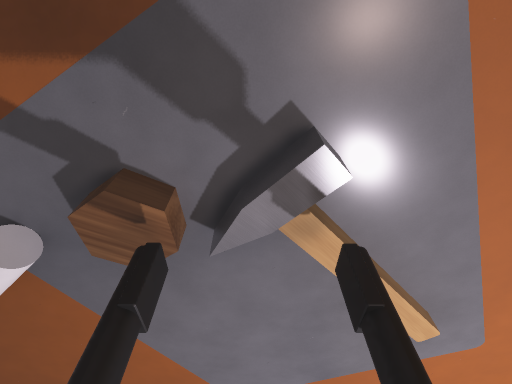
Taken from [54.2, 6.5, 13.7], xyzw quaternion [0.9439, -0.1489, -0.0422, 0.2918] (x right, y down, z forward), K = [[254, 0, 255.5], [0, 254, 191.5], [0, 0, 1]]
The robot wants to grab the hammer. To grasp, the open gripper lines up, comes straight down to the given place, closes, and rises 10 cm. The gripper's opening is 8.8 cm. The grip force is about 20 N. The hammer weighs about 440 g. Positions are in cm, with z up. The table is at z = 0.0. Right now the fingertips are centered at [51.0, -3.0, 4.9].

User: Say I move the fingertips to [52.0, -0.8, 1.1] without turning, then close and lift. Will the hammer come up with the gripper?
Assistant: No
